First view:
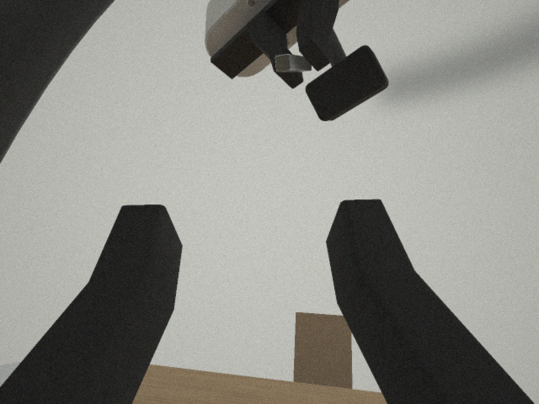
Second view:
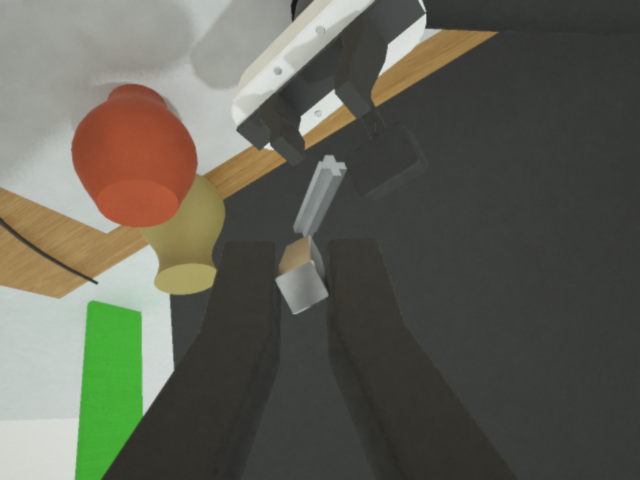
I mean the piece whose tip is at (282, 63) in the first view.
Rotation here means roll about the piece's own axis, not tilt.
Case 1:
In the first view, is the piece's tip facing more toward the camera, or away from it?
toward
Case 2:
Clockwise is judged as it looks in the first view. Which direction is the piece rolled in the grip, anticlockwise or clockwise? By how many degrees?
26 deg clockwise
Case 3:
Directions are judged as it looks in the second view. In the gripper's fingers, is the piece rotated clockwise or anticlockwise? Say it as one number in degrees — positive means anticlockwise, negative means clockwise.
26
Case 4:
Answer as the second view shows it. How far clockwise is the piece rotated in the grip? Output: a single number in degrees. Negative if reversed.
-26
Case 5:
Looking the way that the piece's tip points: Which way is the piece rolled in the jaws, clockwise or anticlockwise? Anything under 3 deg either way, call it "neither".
anticlockwise
